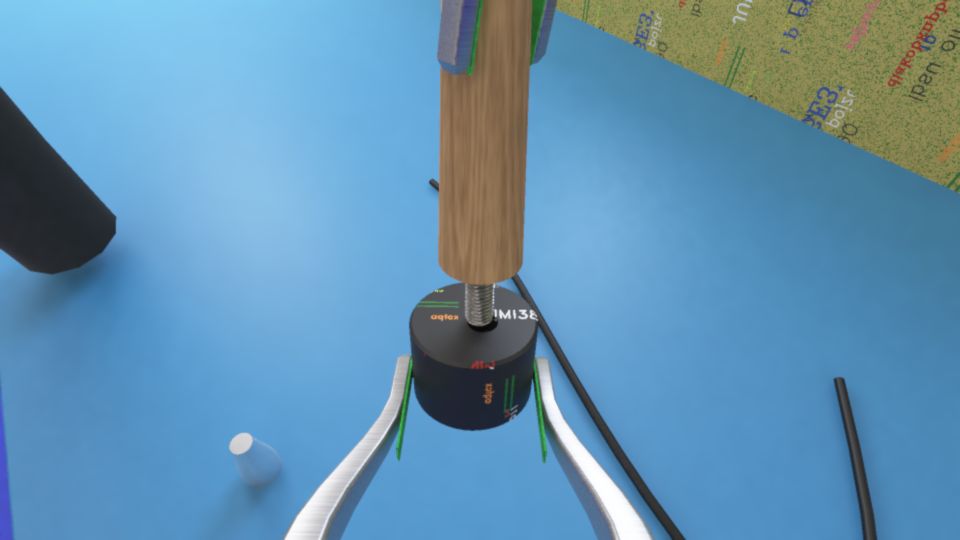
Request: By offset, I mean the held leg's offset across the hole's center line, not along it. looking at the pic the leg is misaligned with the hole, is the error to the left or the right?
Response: to the left
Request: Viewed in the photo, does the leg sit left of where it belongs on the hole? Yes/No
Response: Yes
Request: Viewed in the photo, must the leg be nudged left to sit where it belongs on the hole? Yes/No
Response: No
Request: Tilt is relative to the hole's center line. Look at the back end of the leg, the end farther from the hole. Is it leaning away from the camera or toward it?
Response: Toward it
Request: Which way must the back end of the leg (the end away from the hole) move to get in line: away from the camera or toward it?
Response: Away from the camera
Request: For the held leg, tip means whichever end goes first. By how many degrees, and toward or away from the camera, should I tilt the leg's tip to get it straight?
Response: 2 degrees, toward the camera.
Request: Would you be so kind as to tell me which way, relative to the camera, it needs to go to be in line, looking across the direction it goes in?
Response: Toward the camera
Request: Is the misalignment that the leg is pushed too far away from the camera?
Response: Yes
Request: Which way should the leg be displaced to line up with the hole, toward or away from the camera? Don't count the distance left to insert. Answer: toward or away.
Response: toward
